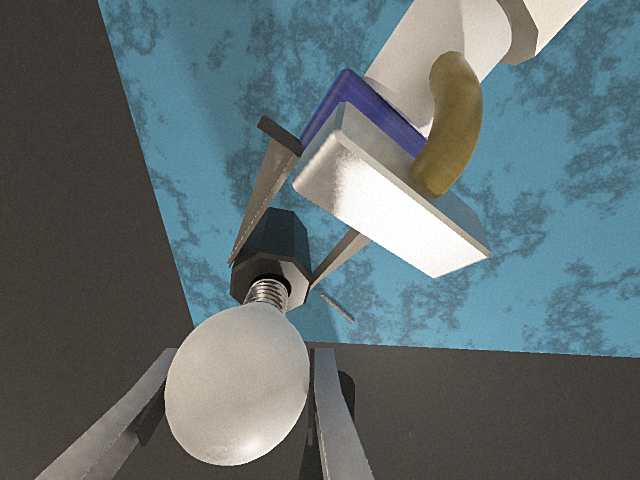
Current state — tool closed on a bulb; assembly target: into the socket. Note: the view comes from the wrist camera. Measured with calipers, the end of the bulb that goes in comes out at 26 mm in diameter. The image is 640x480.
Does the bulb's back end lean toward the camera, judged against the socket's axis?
Yes
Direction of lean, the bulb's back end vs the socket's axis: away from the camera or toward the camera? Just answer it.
Toward
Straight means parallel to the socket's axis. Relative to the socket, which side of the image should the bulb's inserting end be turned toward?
Left
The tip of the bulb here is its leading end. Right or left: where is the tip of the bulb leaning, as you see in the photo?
right
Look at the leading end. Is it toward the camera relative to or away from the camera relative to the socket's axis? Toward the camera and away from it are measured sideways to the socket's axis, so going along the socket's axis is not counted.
Away
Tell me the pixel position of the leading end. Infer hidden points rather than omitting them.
[269, 294]
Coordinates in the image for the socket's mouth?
[270, 289]
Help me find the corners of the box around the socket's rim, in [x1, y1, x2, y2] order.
[249, 273, 291, 304]
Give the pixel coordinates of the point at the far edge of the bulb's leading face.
[267, 309]
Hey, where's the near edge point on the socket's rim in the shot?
[272, 273]
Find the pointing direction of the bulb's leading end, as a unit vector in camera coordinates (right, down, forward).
[-0.01, -0.36, 0.93]
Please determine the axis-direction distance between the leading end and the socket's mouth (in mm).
2.2 mm
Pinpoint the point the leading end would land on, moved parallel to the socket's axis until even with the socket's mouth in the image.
[269, 292]
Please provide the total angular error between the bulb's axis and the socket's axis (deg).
10 deg
